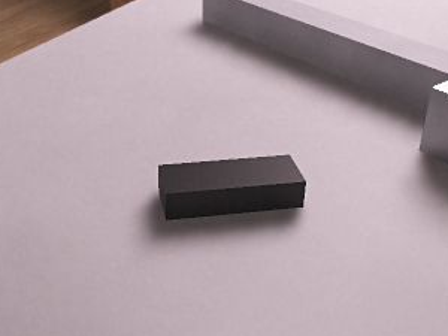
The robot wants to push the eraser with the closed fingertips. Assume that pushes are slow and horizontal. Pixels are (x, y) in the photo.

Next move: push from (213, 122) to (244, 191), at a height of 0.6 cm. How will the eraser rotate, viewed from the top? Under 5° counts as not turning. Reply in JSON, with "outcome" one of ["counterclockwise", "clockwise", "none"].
{"outcome": "clockwise"}
